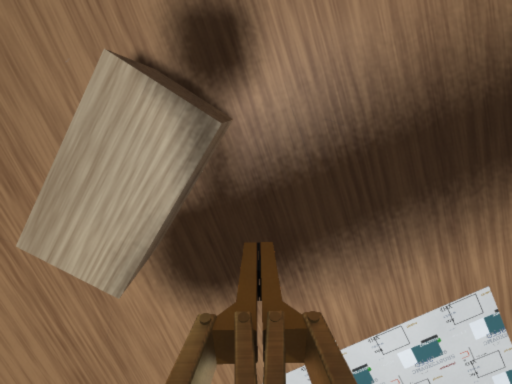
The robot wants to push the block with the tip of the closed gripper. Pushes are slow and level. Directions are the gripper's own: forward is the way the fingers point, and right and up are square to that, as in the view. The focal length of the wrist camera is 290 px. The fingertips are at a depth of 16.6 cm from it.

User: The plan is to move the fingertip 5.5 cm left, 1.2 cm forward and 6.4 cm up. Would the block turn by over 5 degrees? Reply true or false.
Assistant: true

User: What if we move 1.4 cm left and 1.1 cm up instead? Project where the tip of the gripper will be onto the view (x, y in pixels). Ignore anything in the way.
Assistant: (233, 241)

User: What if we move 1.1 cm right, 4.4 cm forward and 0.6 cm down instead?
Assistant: (273, 224)

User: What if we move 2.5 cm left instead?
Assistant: (215, 258)
